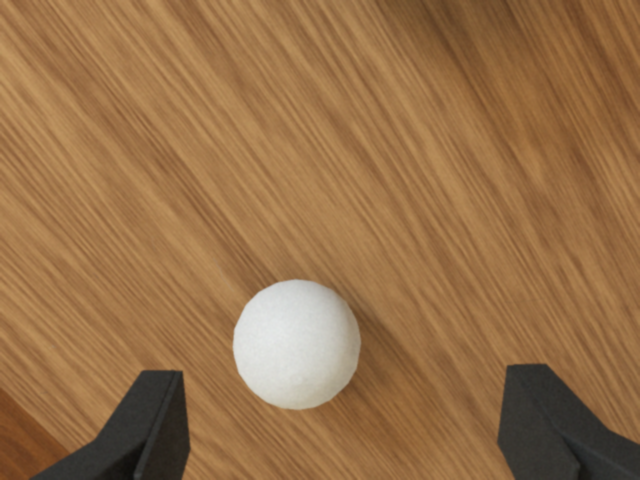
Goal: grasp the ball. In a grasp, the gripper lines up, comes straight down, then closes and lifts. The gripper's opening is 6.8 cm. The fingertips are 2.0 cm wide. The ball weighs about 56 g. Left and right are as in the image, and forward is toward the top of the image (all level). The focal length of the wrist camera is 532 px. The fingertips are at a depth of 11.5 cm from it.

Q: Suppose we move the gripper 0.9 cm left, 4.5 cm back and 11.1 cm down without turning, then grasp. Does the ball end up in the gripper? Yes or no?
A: Yes
